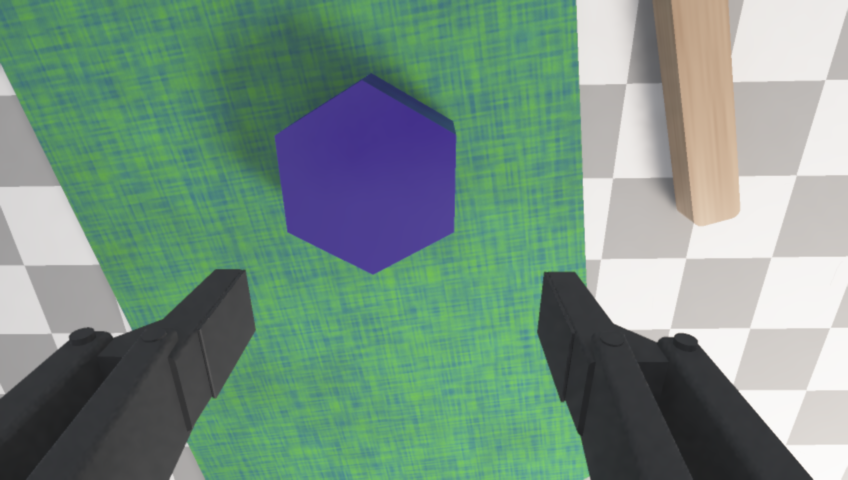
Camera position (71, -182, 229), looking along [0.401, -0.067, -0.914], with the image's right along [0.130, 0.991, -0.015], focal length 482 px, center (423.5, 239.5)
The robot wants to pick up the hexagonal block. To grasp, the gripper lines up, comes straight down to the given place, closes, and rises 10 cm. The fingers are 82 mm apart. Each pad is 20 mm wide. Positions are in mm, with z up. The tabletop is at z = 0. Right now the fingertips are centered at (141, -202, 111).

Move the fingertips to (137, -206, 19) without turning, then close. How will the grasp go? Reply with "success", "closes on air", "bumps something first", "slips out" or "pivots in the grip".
bumps something first

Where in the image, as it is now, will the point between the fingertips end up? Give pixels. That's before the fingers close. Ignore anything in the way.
(399, 189)

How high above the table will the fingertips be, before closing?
19 mm

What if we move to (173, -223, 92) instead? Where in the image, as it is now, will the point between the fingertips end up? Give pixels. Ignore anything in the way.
(353, 357)

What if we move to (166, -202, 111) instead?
(407, 373)

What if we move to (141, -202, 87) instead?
(400, 262)

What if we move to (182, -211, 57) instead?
(397, 319)

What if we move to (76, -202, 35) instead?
(382, 46)

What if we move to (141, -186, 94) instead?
(449, 267)

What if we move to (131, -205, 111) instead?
(378, 270)

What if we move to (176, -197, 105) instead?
(428, 381)
